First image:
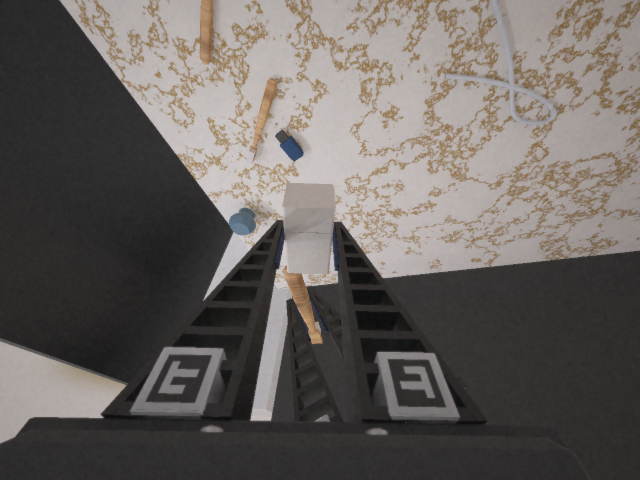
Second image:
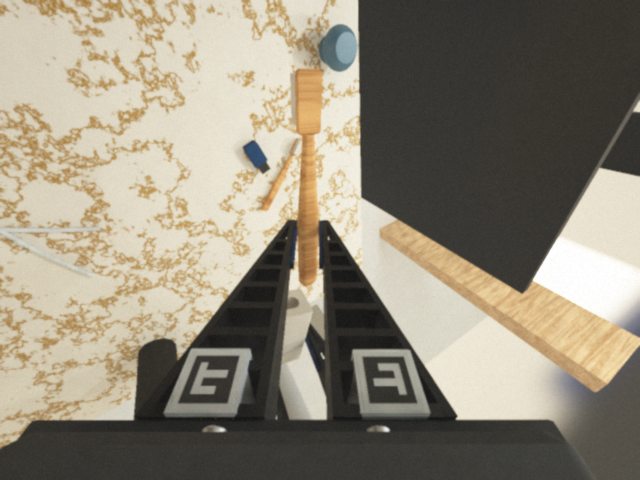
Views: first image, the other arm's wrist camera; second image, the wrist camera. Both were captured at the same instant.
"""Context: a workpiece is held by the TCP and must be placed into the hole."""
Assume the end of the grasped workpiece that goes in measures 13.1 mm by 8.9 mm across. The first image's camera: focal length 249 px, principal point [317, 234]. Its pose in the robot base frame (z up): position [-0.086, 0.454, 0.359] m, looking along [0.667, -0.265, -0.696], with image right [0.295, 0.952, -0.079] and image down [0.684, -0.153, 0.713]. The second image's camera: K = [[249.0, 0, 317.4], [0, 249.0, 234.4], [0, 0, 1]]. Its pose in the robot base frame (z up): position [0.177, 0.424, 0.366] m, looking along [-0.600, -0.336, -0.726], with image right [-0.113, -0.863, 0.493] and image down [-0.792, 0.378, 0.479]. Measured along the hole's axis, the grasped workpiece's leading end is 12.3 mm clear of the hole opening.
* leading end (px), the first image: [290, 266]
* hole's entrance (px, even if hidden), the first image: [308, 260]
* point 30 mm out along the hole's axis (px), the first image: [308, 285]
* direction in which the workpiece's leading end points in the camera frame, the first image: [-0.16, -0.72, -0.67]
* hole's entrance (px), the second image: [289, 302]
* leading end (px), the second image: [307, 282]
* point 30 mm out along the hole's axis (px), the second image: [295, 269]
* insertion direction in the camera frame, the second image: [-0.20, 0.85, 0.49]
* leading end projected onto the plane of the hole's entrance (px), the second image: [304, 295]
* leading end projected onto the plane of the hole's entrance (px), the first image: [289, 255]

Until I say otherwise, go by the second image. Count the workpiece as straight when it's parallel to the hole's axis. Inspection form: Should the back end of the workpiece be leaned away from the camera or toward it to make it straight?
The back end should be leaned 6° away from the camera.

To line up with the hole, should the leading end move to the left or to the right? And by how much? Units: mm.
left, 9.7 mm

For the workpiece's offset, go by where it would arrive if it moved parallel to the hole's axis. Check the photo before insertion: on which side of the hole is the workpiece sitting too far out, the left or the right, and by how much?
The right, 9.7 mm

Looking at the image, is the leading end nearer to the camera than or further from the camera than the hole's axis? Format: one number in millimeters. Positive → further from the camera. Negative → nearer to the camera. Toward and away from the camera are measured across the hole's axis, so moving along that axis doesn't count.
10.2

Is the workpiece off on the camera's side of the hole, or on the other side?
the other side

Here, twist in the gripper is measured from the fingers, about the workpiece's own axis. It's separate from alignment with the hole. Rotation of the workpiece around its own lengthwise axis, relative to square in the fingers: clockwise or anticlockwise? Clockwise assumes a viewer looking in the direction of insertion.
anticlockwise

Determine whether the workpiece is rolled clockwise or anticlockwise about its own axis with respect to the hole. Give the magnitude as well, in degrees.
clockwise, 1°
